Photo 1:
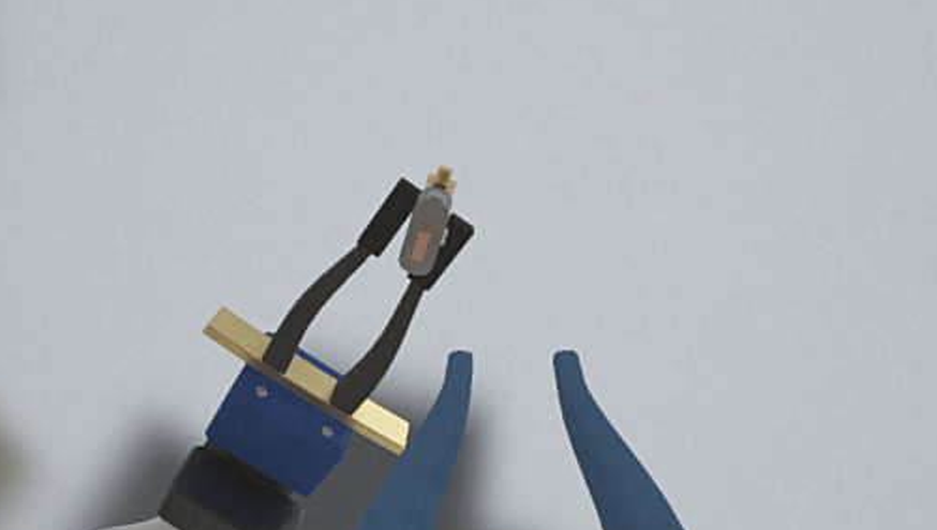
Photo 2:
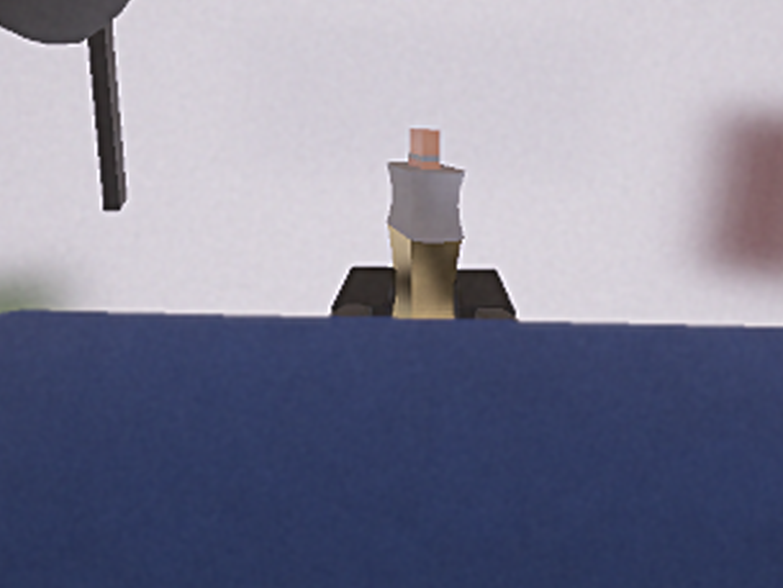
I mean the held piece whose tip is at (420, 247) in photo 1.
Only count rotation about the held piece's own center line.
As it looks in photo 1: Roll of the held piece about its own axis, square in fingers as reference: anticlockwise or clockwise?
anticlockwise
